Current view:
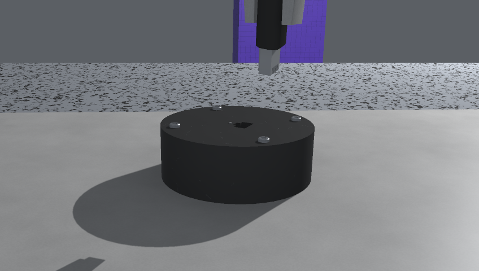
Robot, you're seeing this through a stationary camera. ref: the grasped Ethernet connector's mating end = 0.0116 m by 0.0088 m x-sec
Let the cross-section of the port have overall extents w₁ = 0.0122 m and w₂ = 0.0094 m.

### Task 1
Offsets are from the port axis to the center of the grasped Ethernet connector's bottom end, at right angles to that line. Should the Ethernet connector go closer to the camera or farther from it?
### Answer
Farther

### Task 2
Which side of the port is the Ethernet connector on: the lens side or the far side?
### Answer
the lens side

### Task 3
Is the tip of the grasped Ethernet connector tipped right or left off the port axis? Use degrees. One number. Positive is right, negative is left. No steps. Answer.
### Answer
-1

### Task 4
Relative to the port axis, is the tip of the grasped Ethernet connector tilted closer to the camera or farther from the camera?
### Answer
farther

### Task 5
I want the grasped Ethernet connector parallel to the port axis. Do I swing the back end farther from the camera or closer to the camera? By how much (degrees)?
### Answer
farther, 13°
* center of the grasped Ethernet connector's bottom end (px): [269, 71]
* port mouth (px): [243, 125]
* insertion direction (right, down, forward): [-0.02, 0.96, 0.28]
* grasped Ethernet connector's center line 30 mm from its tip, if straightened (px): [271, 15]
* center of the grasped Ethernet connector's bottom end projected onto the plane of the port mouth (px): [266, 128]
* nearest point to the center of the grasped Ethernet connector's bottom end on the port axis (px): [245, 69]
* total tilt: 13°
